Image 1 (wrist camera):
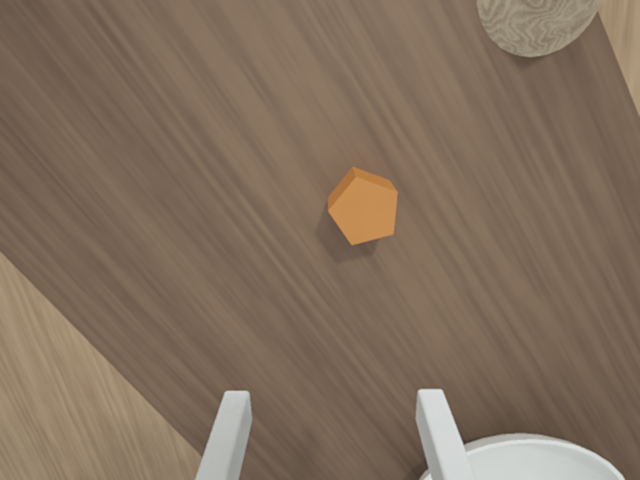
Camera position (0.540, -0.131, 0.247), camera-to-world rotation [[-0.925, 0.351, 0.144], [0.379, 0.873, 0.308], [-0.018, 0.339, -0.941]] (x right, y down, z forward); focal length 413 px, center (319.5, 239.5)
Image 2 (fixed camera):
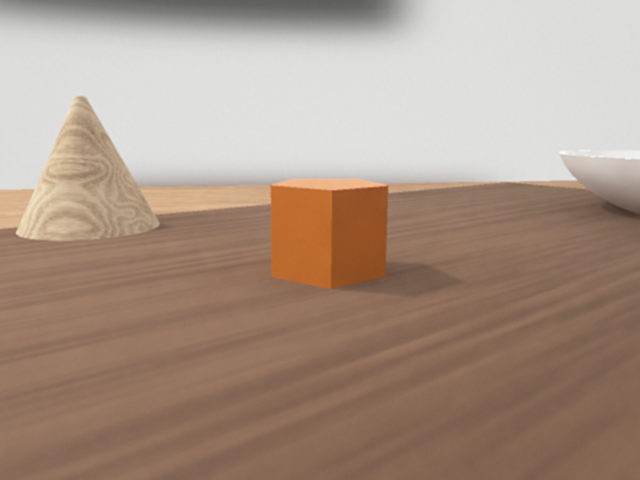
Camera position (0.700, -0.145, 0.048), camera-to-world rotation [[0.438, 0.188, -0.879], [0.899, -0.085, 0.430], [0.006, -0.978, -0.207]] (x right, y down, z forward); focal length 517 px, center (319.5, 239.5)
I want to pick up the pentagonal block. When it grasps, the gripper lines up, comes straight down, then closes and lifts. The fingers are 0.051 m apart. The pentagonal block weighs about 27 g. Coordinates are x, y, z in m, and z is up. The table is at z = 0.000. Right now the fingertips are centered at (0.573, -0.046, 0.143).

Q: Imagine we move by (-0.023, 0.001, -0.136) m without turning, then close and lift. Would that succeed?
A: No.
